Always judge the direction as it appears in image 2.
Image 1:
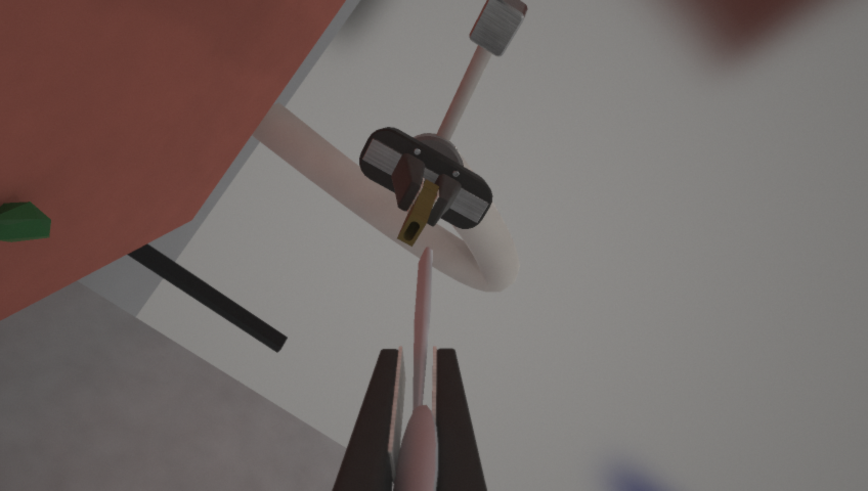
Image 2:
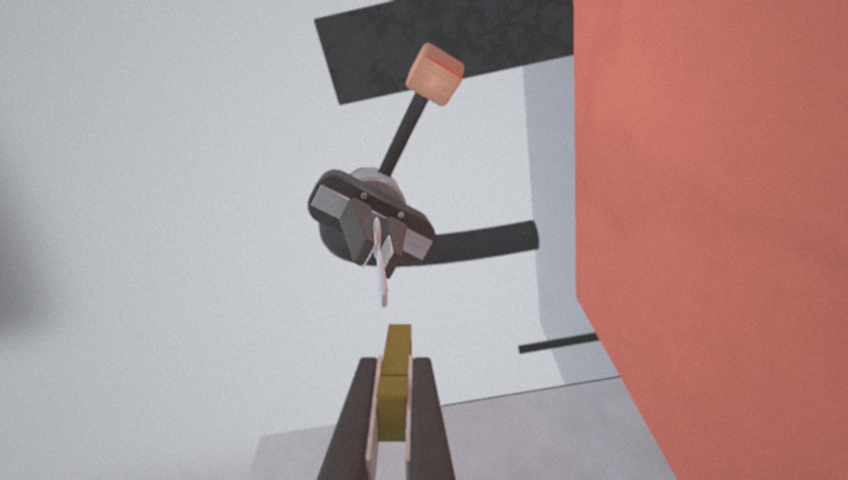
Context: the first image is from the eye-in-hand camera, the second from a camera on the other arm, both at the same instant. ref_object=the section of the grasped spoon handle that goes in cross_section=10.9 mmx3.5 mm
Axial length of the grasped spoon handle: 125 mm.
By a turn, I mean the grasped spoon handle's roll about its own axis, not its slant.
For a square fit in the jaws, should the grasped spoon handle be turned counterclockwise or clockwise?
clockwise
